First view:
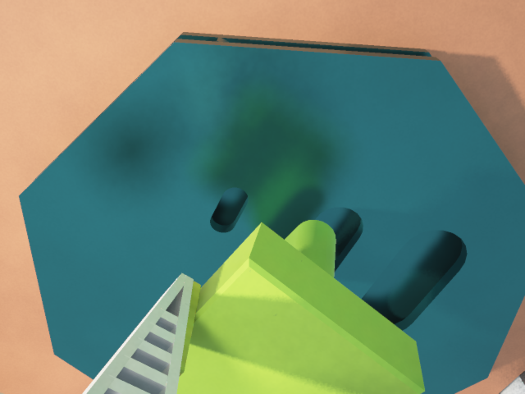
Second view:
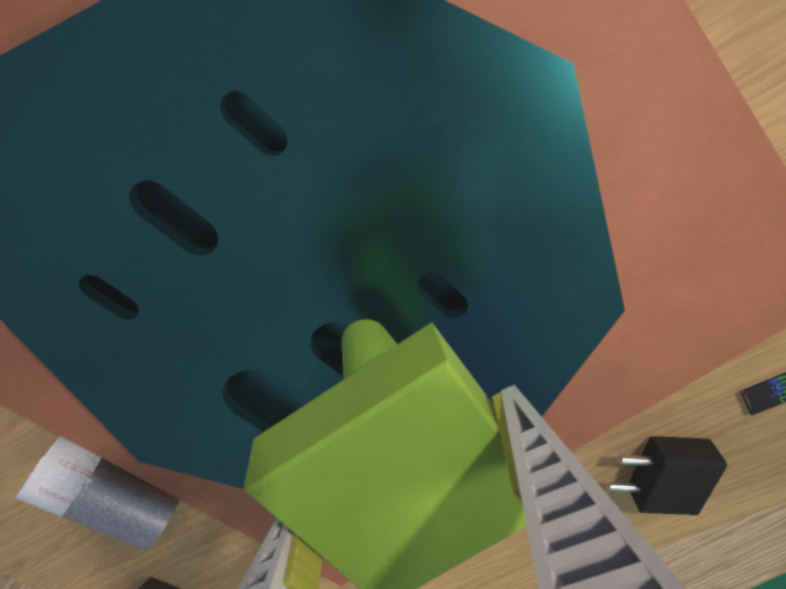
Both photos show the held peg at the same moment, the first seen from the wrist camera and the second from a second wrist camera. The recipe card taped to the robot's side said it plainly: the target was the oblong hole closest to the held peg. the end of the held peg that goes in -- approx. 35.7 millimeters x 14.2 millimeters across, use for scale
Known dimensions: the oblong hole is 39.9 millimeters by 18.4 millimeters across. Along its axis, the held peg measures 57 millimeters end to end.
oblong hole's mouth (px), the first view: [322, 250]
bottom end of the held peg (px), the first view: [294, 258]
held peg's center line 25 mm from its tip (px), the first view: [285, 303]
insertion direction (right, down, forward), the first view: [0.01, -0.49, 0.87]
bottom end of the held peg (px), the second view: [384, 363]
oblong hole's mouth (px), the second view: [360, 362]
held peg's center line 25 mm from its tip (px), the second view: [393, 411]
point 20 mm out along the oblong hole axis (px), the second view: [356, 402]
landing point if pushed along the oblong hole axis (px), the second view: [385, 341]
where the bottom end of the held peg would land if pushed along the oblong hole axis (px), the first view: [292, 238]

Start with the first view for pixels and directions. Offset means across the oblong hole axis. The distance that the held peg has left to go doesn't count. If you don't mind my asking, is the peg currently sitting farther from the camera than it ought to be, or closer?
closer

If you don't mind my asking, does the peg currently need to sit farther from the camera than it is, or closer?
farther

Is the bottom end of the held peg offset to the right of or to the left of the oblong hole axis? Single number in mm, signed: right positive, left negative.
-10.5

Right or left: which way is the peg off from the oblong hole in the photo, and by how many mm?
Left, 10.5 mm

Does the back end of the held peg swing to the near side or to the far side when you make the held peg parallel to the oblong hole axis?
far side

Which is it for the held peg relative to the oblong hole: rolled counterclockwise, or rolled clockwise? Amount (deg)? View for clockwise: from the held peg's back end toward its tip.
11.0 deg clockwise
